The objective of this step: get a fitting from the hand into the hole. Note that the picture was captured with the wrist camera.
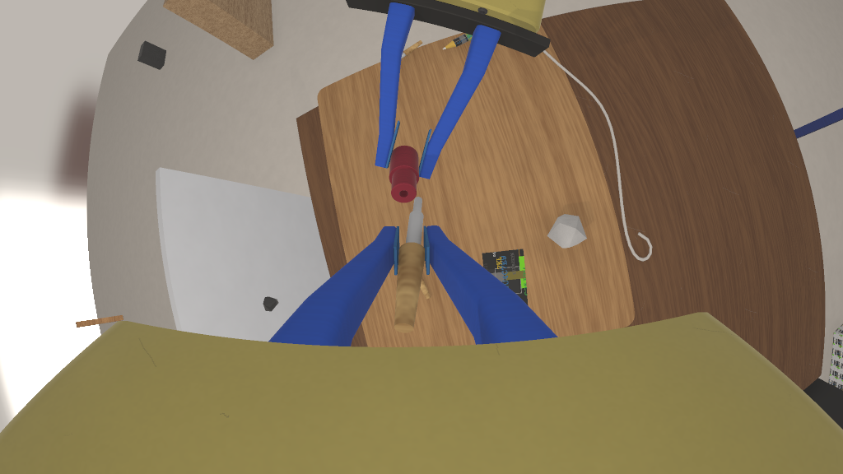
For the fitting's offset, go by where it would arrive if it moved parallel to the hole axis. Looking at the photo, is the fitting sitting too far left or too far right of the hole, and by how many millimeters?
Too far right, 6.7 mm
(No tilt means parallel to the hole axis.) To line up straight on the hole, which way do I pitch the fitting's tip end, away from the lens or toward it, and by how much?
Toward the lens, 3.3°
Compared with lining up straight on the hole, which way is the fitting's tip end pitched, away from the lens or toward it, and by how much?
Away from the lens, 3.3°
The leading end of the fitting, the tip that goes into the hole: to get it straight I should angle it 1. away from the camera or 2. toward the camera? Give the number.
2
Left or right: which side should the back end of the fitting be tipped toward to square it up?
Right
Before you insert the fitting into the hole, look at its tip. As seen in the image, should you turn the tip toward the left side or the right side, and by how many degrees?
The left side, 5.4 degrees
